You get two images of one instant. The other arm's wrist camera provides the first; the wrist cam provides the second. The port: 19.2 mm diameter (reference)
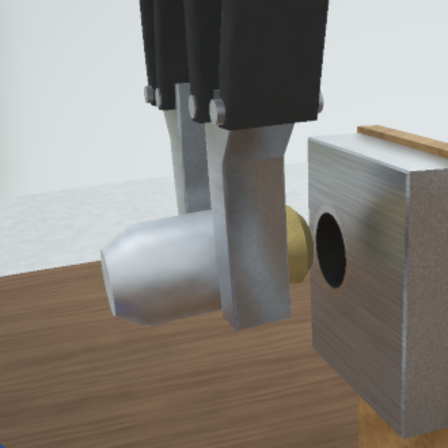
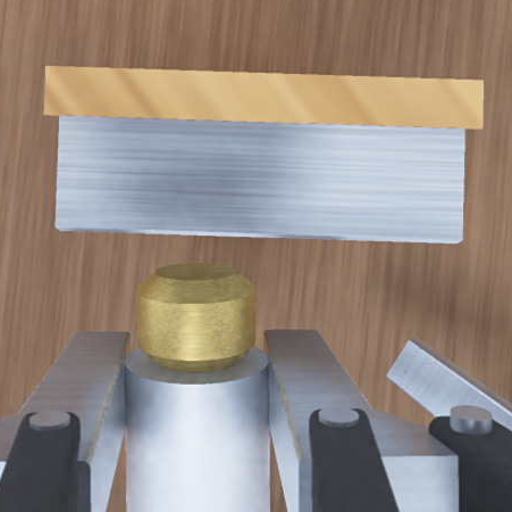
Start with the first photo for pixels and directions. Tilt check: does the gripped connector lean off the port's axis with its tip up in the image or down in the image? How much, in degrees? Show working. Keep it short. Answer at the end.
Tip at (302, 242)
30 mm back along its center line: (181, 266)
If it were straight, that would be at (179, 261)
The difference has a component of 5.9 px down in the image
At about 4.45 px/mm, that's 5.9 / 4.45 = 1.3 mm
Its back end leans asin(1.3 / 30) = 2° that way, so its tip points up in the image
Answer: Up, 2°

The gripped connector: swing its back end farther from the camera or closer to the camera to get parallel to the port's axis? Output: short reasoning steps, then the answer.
Tip at (302, 242)
30 mm back along its center line: (181, 266)
If it were straight, that would be at (179, 261)
The difference has a component of 0.7 px closer to the camera
At about 0.72 px/mm, that's 0.7 / 0.72 = 1.0 mm
Its back end leans asin(1.0 / 30) = 2° that way, so its tip points farther from the camera
Answer: Farther

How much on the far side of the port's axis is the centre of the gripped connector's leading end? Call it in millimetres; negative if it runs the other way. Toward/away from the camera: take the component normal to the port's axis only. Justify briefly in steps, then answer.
The first photo: tip at (302, 242), port at (330, 250)
The second photo: tip at (195, 271), port at (176, 212)
Let g be the gap along the axis, d the offset away from the first photo's camera, and s the offset downward in the first photo
s ≈ -3.0 mm
In the first photo it looks 6.3 mm out along the axis: 0.93 g + 0.37 d = 6.3
In the second photo it looks 3.3 mm across the axis (right is positive): -0.94 d + 0.34 s = 3.3
Solving: g = 8.6 mm, d = -4.6 mm
Answer: -4.6

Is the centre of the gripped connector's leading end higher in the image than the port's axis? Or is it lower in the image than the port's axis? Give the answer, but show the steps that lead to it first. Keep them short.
Tip at (302, 242), port at (330, 250)
Gap along the axis ≈ 8.7 mm
Pushed straight in, it lands at (335, 237)
Its miss has a component of 12.2 px up in the image
Scale that way ≈ 4.04 px/mm
Offset = 12.2 / 4.04 = 3.0 mm
Answer: Higher
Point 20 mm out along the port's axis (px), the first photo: (254, 262)
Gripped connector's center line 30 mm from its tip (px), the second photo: (197, 459)
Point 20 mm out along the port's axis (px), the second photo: (172, 335)
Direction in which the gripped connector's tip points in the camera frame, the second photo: [-0.01, -1.00, 0.00]
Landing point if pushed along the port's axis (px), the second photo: (197, 216)

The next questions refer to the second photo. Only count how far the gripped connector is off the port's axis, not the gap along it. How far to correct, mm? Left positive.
3.4 mm

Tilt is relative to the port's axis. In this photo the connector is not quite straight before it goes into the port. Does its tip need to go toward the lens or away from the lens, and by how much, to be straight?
Away from the lens, 2°
